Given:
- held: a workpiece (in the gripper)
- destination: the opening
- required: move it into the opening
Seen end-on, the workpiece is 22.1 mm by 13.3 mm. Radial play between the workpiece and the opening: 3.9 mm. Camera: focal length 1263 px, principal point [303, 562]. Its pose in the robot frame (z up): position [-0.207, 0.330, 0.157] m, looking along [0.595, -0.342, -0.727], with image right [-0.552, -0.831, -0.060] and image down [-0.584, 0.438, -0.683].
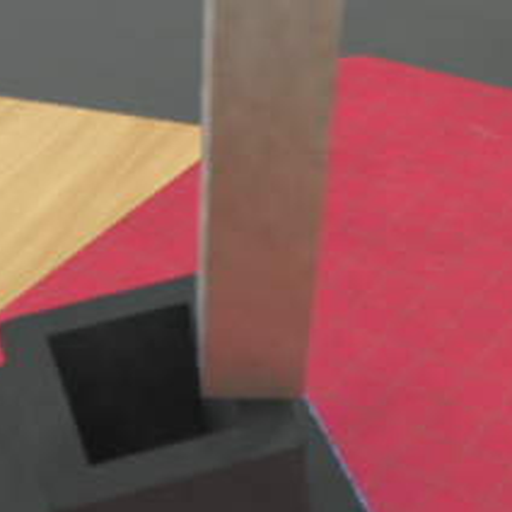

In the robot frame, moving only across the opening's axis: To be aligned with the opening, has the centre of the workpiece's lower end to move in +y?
Yes
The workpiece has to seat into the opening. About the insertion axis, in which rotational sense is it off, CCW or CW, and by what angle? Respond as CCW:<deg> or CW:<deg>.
CW:14
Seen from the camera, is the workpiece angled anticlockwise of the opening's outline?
No
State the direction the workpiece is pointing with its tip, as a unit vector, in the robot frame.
[0.04, 0.14, -0.99]
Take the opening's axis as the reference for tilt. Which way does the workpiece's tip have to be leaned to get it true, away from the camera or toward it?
Away
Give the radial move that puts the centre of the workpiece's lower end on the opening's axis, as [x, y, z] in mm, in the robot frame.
[6.0, 13.5, 0.0]
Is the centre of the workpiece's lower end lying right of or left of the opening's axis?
Right
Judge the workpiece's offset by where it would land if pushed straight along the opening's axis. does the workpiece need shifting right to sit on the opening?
no
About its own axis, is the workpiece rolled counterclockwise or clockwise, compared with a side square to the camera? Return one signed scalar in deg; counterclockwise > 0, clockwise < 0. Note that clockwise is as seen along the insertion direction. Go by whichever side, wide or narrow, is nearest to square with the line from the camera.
5
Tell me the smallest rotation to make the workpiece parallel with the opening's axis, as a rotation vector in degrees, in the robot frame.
[-8, 2, 0]
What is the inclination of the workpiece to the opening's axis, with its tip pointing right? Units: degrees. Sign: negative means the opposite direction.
-8
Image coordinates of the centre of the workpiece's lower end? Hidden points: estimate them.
[247, 354]
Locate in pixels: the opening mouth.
[141, 378]
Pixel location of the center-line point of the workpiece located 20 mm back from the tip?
[255, 222]
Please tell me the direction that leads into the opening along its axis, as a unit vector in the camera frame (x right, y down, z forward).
[0.06, 0.68, 0.73]
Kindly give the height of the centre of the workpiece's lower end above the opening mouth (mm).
1.4 mm
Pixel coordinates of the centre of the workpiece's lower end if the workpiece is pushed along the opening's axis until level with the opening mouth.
[248, 362]
